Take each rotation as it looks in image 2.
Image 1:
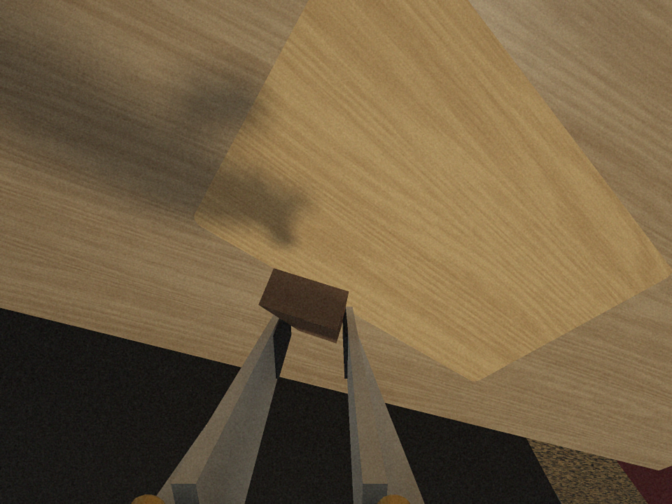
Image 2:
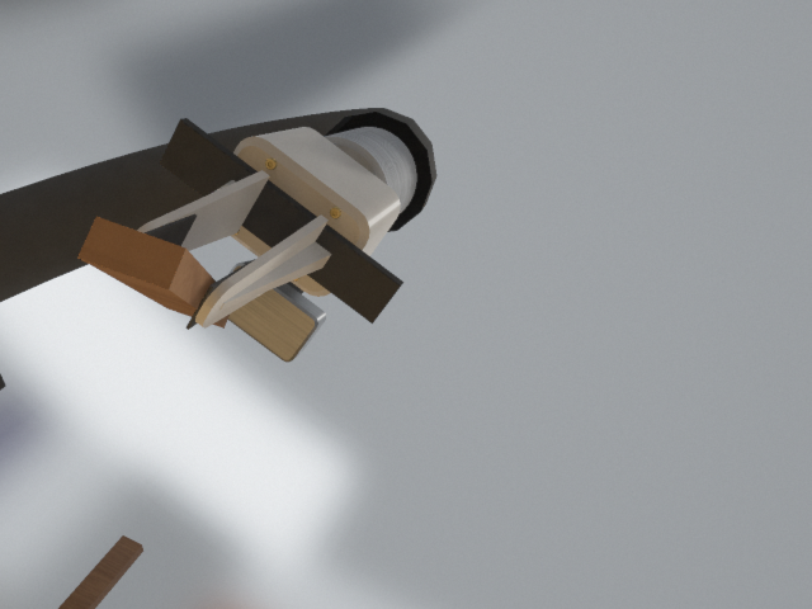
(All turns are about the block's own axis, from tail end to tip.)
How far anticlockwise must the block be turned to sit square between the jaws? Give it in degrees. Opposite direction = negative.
-18
